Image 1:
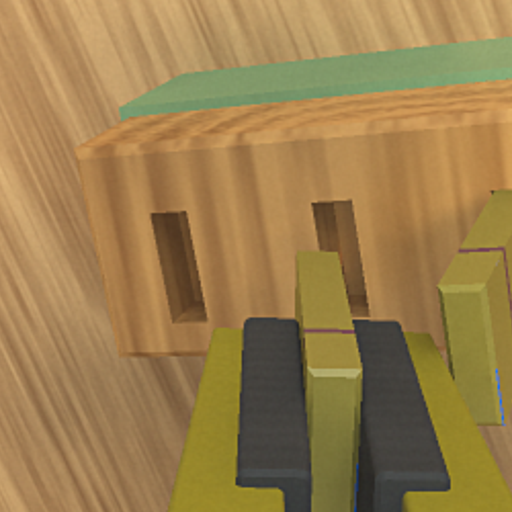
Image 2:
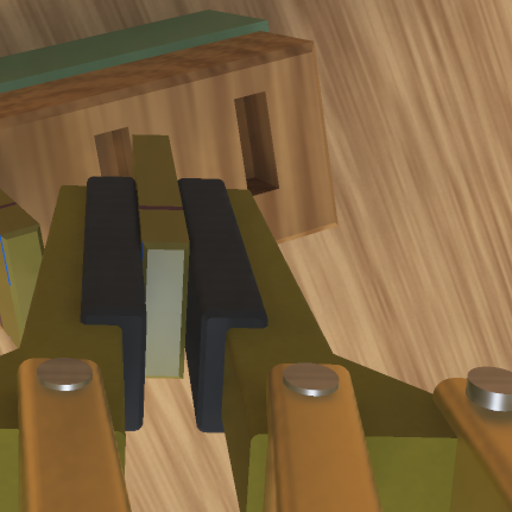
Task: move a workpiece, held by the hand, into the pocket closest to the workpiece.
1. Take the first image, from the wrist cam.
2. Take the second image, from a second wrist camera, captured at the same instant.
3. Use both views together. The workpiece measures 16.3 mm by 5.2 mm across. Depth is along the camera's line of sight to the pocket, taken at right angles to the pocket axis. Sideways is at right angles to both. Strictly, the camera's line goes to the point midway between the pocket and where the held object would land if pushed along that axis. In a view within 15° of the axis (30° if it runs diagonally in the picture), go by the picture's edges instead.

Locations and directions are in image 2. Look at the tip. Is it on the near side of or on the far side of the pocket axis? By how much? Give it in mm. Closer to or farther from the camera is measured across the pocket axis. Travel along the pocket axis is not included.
Near side, 1.5 mm
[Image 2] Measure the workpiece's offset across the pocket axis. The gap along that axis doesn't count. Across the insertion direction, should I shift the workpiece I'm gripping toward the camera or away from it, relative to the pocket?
I should shift it away from the camera.
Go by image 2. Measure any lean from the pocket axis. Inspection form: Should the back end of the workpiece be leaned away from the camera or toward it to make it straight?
The back end should be leaned 13.7° away from the camera.
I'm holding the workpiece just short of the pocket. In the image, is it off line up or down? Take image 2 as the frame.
up
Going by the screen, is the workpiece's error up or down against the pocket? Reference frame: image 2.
The error is up on the screen.
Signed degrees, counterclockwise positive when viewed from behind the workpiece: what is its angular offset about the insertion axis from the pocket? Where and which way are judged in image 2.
-10.8
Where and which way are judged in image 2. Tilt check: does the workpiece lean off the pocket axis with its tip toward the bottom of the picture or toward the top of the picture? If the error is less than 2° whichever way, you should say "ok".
Up
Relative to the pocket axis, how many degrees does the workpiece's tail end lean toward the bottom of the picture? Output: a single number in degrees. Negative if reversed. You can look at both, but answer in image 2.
15.3
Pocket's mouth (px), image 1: (341, 260)
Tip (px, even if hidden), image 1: (314, 311)
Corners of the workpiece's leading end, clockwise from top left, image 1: (301, 254), (332, 254), (328, 367), (297, 366)
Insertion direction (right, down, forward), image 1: [0.34, -0.32, 0.89]
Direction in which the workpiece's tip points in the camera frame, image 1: [0.00, -0.25, 0.97]
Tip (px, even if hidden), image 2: (148, 186)
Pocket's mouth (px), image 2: (120, 182)
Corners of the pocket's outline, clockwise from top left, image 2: (94, 135), (128, 126), (145, 227), (112, 236)
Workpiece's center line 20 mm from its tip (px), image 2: (154, 237)
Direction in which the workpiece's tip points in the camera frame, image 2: [0.00, -0.25, 0.97]
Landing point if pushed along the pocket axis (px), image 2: (117, 168)
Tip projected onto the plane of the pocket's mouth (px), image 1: (343, 275)
